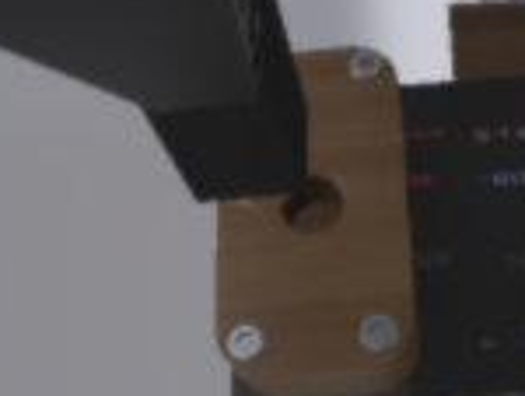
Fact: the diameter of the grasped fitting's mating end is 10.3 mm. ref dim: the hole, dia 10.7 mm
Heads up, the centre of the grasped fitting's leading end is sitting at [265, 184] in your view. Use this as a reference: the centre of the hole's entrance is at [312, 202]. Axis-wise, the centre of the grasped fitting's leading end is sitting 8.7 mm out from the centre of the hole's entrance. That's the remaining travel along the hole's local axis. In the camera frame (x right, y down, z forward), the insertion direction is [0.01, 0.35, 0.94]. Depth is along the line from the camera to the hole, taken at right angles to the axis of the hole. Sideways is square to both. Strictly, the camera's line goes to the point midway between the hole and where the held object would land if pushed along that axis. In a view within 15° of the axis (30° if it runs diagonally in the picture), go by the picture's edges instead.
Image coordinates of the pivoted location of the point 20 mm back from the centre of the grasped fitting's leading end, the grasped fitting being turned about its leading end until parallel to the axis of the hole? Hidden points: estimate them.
[236, 117]

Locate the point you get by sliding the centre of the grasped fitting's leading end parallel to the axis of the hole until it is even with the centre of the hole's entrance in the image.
[276, 208]

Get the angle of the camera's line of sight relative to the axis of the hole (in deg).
28 deg

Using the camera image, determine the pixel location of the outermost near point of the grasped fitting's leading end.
[275, 209]

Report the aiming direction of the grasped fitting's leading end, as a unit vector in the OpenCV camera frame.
[0.01, 0.35, 0.94]

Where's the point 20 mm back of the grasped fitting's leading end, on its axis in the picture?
[237, 117]
